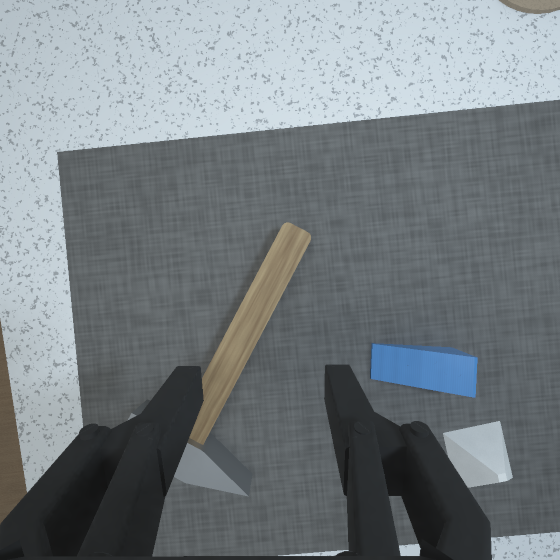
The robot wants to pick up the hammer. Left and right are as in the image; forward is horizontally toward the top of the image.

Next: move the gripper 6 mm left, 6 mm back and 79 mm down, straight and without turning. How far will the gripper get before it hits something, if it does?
All the way

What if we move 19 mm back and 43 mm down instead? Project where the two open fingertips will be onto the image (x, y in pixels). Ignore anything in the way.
[223, 394] and [314, 393]

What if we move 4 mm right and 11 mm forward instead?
[213, 357] and [335, 356]
